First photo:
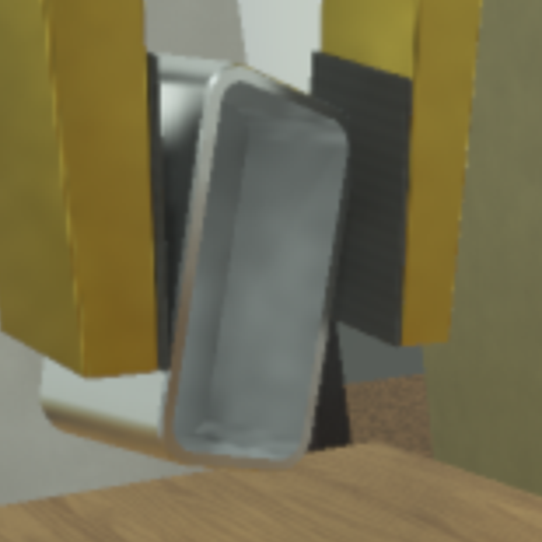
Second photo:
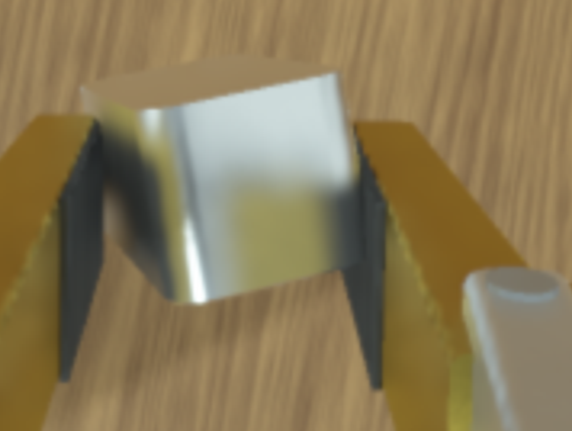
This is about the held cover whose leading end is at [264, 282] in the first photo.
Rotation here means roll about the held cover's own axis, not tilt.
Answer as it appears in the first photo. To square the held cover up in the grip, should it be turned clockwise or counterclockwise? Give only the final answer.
counterclockwise
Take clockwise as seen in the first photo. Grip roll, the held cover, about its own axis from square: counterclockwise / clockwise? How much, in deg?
16 deg clockwise
